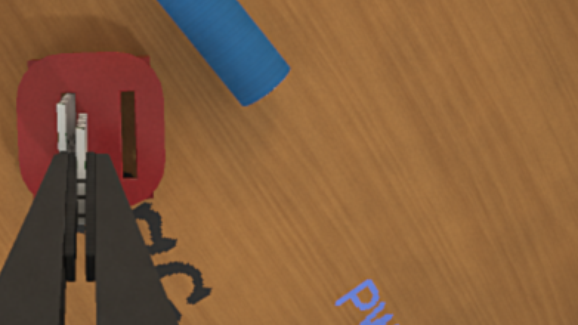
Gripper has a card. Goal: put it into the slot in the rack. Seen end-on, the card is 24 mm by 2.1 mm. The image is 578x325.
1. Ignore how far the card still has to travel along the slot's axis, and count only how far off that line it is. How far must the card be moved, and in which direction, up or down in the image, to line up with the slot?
5 mm up
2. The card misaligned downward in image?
Yes
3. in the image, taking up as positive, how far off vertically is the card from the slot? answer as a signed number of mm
-5 mm
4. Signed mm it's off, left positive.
13 mm
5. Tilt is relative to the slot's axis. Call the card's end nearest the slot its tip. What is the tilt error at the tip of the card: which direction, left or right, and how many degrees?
Left, 3.0°
